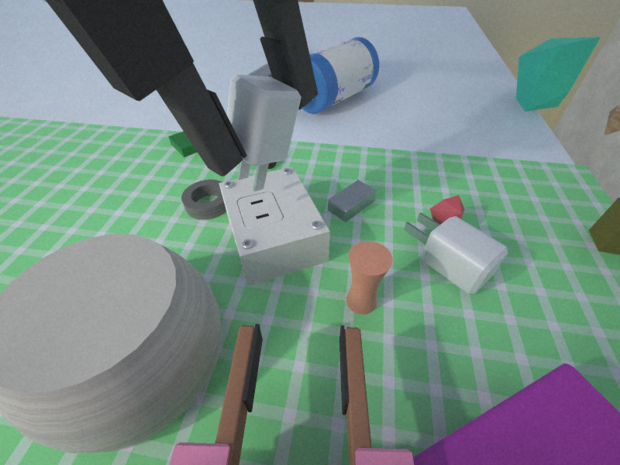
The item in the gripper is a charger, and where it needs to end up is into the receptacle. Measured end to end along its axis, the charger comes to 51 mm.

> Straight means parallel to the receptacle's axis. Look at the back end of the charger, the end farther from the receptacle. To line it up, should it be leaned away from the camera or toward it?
Toward it
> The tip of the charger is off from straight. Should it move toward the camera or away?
away
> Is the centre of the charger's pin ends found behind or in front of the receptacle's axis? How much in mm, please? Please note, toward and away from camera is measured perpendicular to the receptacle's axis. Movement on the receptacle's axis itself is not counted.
behind, 1.0 mm
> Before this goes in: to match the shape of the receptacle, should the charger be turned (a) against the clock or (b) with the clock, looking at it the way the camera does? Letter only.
b
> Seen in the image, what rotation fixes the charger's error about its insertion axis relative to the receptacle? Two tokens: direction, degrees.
clockwise 27
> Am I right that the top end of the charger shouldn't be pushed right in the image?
Yes
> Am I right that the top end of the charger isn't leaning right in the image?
No
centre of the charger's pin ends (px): (250, 184)
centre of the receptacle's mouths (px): (259, 209)
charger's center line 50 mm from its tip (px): (267, 86)
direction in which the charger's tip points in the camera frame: [-0.26, 0.78, 0.57]
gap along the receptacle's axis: 17.5 mm
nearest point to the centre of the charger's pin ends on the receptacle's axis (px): (255, 184)
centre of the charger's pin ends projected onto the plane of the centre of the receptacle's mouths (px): (254, 208)
